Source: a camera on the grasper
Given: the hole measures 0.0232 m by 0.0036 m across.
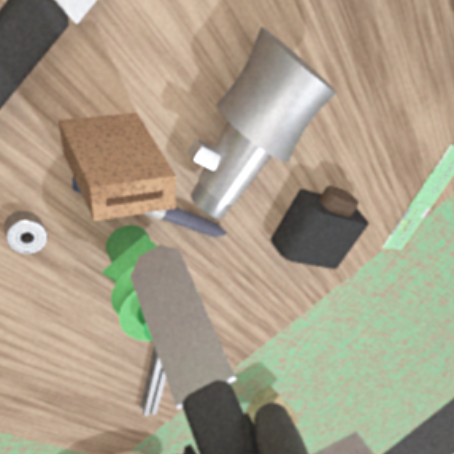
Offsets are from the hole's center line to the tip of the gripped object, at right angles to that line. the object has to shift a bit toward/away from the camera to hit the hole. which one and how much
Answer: toward, 10.2 mm
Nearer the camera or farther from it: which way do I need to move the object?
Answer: Nearer the camera.
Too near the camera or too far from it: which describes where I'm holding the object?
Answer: Too far from it.
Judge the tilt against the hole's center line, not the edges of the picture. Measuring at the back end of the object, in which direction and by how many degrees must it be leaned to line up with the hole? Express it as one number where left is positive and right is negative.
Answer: -4°
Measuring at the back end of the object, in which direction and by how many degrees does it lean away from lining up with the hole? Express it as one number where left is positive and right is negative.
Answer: +4°
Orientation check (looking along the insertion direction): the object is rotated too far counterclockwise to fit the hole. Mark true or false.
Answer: True
